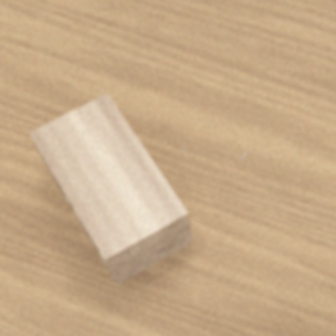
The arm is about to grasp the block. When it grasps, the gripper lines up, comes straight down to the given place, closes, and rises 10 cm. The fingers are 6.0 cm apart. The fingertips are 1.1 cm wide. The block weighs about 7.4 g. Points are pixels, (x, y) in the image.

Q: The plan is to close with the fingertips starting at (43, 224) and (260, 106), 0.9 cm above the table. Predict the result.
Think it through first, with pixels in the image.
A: Way in: clear.
The fingers overlap it by 0.6 cm from their tips.
Width at the pads: 2.0 cm
Once gripped, the pads press on it head-on.
Weight: about 7.4 g
Center of mass: (112, 188), 0.1 cm horizontally from the middle of where it's gripped
The pads can hold that.
Answer: It's held firmly, and lifts cleanly.
